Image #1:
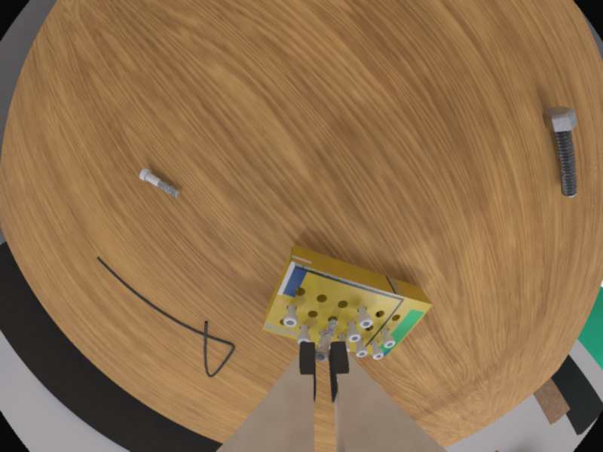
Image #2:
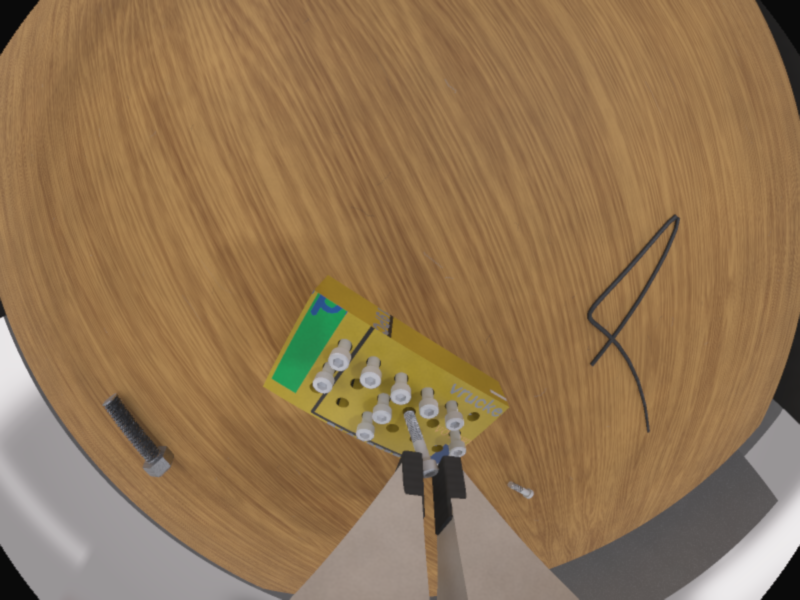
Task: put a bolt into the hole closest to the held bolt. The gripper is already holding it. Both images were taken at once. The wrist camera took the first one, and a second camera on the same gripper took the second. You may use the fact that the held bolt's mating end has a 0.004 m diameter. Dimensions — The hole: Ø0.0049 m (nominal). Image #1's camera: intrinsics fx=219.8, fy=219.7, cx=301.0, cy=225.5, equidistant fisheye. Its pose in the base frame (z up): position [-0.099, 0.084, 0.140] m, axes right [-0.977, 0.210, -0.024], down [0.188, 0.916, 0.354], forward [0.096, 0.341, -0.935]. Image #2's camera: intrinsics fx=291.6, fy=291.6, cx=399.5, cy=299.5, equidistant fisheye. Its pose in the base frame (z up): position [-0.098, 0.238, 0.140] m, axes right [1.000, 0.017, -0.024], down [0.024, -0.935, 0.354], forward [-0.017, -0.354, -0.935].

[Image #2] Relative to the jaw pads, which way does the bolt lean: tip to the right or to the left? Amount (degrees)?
17° left
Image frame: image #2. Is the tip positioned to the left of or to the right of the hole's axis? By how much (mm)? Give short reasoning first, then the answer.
Tip at (408, 413), hole at (409, 411)
Gap along the axis ≈ 1.6 mm
Pushed straight in, it lands at (408, 410)
Its miss has a component of 0.2 px to the left
Scale that way ≈ 2.77 px/mm
Offset = 0.2 / 2.77 = 0.1 mm
Answer: 0.1 mm left
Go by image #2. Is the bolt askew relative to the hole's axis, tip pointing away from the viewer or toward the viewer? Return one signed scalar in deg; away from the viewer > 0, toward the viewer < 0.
-11
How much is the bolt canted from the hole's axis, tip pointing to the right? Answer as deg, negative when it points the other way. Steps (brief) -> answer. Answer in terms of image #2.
Tip at (408, 413)
20 mm back along its center line: (425, 461)
If it were straight, that would be at (408, 456)
The difference has a component of 16.7 px to the right
At about 3.23 px/mm, that's 16.7 / 3.23 = 5.2 mm
Its back end leans asin(5.2 / 20) = 15° that way, so its tip points to the left
Answer: -15
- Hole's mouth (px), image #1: (332, 319)
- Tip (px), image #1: (333, 322)
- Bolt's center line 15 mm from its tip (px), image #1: (326, 341)
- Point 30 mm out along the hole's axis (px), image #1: (338, 369)
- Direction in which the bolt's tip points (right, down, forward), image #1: [0.32, -0.22, 0.92]
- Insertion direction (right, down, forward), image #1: [0.02, -0.35, 0.94]
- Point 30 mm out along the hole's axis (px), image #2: (409, 479)
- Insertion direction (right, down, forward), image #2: [0.02, -0.35, 0.94]
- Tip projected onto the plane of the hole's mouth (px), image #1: (333, 320)
